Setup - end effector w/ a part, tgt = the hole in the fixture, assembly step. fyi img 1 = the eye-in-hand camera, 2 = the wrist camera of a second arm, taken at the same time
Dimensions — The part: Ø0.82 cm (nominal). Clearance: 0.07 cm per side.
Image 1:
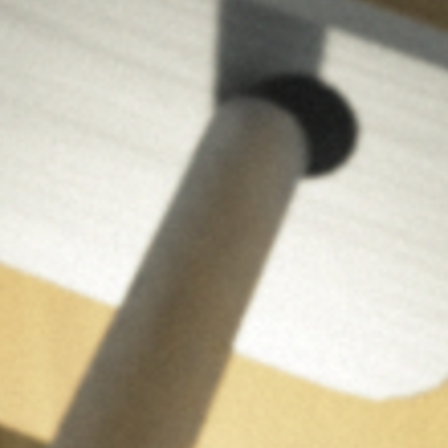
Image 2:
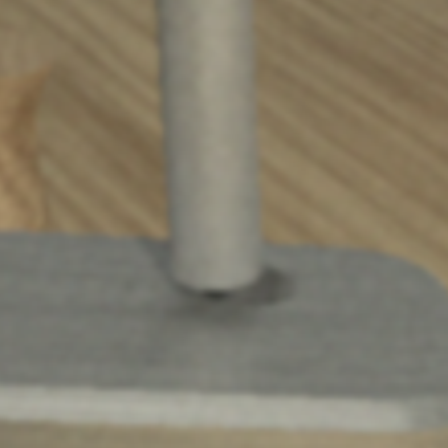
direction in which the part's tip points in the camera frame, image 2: [-0.03, 0.90, 0.43]
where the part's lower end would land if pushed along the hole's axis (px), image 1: x=258, y=130
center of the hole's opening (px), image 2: x=243, y=283
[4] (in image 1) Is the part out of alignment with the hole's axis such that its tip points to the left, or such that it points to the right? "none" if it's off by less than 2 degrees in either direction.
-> right
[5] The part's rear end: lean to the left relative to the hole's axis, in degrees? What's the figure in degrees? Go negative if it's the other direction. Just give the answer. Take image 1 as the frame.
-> 8
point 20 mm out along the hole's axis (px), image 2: x=266, y=74
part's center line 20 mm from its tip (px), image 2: x=206, y=57
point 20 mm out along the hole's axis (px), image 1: x=270, y=306
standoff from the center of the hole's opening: 2.0 mm
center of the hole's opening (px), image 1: x=298, y=127
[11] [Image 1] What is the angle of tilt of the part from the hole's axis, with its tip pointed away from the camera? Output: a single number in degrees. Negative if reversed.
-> 1
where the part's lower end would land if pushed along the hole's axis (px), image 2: x=215, y=289
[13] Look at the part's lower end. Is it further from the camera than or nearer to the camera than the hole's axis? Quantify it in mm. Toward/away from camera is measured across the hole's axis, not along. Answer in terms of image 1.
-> further, 1.0 mm
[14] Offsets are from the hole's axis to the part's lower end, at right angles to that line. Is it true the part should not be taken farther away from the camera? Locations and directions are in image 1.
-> Yes
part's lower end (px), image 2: x=217, y=268
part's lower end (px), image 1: x=255, y=146
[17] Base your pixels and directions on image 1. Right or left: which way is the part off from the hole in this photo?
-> It's off to the left.
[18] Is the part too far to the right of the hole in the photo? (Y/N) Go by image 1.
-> N
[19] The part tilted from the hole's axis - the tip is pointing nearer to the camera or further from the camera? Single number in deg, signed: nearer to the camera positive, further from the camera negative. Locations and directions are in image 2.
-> -2
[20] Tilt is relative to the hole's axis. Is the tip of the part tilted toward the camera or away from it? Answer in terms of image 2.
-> away
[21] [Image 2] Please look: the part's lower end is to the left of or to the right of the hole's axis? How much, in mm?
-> left, 2.5 mm
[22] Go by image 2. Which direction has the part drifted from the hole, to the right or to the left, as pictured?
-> It has drifted to the left.
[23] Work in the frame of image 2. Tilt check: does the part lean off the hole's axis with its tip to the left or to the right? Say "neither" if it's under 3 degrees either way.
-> right
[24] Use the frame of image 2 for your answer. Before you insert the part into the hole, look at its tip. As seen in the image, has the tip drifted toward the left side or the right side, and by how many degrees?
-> The right side, 8 degrees
